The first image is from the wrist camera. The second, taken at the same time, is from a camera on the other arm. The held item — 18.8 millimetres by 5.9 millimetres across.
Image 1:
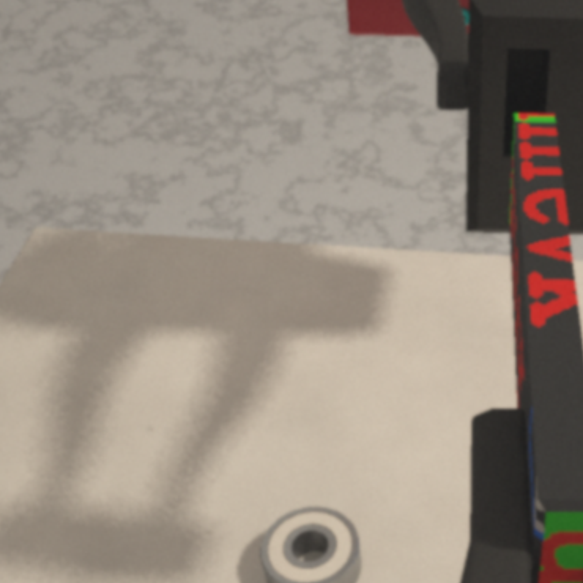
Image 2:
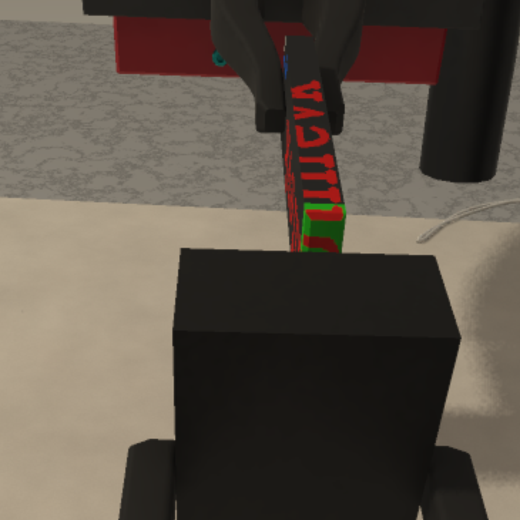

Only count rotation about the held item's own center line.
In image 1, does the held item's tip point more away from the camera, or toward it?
Away
